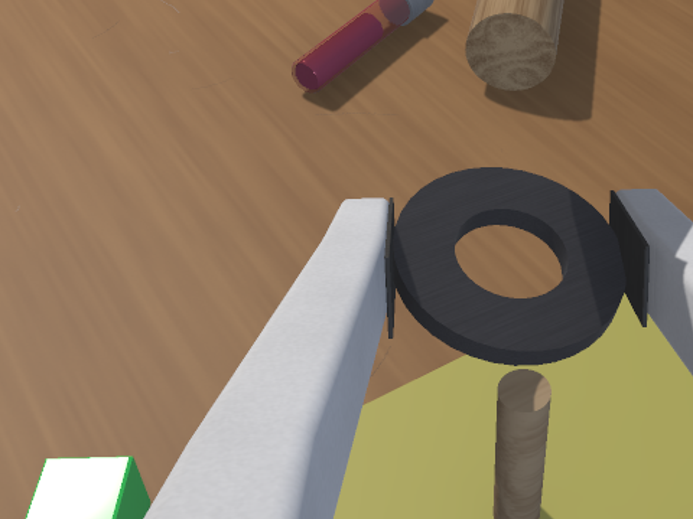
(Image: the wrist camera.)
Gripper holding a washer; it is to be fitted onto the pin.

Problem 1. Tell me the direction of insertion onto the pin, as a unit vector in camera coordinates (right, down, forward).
[-0.02, 0.75, 0.66]
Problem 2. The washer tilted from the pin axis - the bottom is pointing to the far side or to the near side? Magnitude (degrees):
4° to the far side
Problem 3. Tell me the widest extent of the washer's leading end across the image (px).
233
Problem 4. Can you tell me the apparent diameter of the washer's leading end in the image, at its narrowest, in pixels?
176
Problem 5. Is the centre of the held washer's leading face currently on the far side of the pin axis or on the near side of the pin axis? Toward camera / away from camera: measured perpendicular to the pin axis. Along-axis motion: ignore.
far side
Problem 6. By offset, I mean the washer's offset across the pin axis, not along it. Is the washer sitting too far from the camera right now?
Yes
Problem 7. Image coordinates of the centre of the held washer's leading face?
(506, 268)
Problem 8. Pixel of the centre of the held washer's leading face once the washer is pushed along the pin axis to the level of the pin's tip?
(504, 329)
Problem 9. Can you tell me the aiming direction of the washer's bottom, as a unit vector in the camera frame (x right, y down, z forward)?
[-0.19, 0.68, 0.71]
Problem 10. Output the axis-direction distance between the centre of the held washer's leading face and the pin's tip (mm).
17.4
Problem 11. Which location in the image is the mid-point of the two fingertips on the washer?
(502, 229)
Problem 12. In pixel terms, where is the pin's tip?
(524, 390)
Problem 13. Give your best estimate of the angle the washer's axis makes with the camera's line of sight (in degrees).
41
